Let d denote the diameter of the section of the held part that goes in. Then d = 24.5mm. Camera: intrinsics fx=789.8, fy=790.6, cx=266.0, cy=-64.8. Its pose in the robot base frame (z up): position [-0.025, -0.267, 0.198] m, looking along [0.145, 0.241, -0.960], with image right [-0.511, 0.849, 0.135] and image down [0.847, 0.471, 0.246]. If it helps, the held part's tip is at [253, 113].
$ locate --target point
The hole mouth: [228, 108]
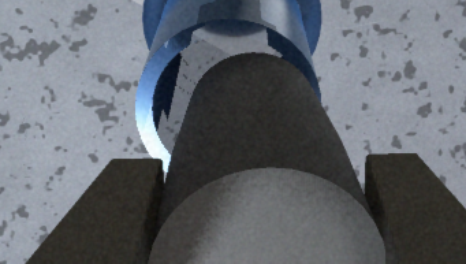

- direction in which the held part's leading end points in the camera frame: [-0.05, -0.20, 0.98]

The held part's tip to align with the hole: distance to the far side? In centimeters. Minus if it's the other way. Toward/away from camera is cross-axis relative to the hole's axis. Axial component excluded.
0.03
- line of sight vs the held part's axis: 24°

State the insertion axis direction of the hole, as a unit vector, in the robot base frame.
[0.00, 0.12, -0.99]

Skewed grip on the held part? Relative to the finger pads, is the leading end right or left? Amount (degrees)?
3° left

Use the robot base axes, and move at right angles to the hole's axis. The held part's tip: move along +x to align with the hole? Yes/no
yes

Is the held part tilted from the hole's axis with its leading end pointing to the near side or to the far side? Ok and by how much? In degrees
1° to the near side

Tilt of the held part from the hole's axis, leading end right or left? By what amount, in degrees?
1° left

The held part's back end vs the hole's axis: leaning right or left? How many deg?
1° right
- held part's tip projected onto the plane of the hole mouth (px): [252, 106]
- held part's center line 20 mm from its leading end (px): [258, 174]

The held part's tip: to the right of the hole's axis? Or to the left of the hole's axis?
right
